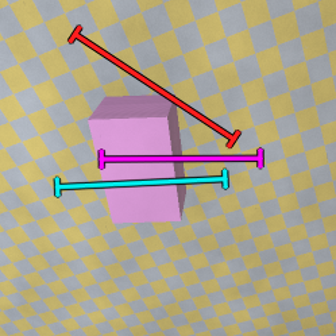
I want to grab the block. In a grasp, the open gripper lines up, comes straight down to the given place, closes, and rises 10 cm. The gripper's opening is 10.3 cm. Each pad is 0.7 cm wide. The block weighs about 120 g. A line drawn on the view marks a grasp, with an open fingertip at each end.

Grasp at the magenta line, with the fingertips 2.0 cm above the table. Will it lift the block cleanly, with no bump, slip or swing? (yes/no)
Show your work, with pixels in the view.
Open fingertips: (101, 159) and (260, 158)
Way in: clear.
The fingers overlap it by 2.4 cm from their tips.
Width at the pads: 4.4 cm
Once gripped, the pads press on it head-on.
Weight: about 120 g
Center of mass: (143, 159), 0.1 cm horizontally from the middle of where it's gripped
The pads can hold that.
Answer: yes
